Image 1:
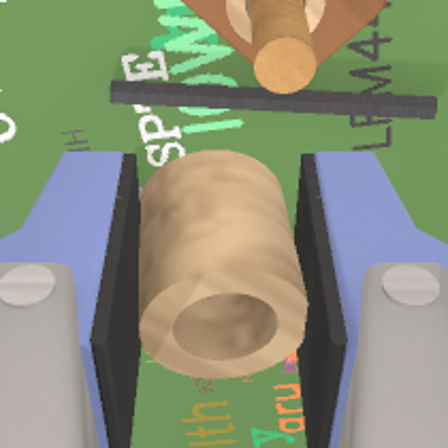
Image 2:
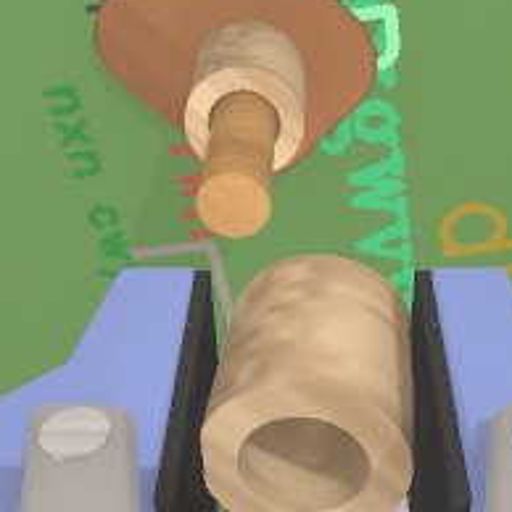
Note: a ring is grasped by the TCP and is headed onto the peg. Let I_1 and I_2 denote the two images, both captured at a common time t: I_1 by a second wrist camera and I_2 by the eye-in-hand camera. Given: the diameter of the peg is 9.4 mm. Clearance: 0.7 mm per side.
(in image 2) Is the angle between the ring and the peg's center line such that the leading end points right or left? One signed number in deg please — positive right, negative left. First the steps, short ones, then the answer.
Leading end at x=321, y=329
10 mm back along its center line: x=313, y=395
If it were straight, that would be at x=322, y=399
The difference has a component of 9.9 px left
At about 11.14 px/mm, that's 9.9 / 11.14 = 0.9 mm
Its tail end leans asin(0.9 / 10) = 5° that way, so its leading end points right
Answer: 5

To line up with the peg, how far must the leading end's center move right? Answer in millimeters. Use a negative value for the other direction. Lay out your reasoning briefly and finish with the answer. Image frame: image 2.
Leading end at x=321, y=329, peg at x=233, y=206
Gap along the axis ≈ 29.2 mm
Pushed straight on, it lands at x=319, y=182
Its miss has a component of 84.9 px right
Scale that way ≈ 7.96 px/mm
Offset = 84.9 / 7.96 = 10.7 mm
Answer: -10.7

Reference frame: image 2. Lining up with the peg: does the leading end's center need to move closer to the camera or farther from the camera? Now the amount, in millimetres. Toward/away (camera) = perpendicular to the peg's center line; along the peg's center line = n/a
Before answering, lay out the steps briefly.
Image 2: leading end at x=321, y=329, peg at x=233, y=206
Image 1: leading end at x=211, y=206, peg at x=285, y=66
Let g be the gap along the axis, d the offset away from image 2's camera, and s the offset to the right in image 2
s ≈ 10.7 mm
In image 2 it looks 10.7 mm out along the axis: 0.52 g + 0.85 d - 0.08 s = 10.7
In image 1 it looks 15.1 mm out along the axis: 0.48 g - 0.84 d - 0.24 s = 15.1
Solving: g = 29.3 mm, d = -4.3 mm
Answer: Farther, 4.3 mm

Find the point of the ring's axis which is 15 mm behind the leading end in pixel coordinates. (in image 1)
x=222, y=299

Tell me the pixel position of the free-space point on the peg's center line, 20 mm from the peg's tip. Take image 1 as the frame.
x=296, y=140

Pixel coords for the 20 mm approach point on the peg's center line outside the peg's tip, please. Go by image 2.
x=220, y=300

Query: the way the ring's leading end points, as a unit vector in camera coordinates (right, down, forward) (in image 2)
[0.09, -0.60, 0.80]

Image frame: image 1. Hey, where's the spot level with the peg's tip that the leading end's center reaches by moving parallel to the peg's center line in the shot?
x=212, y=86

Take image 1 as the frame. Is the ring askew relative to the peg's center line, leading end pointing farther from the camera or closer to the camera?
Closer

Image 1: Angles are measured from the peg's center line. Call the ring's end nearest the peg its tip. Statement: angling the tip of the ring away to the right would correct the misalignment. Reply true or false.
true
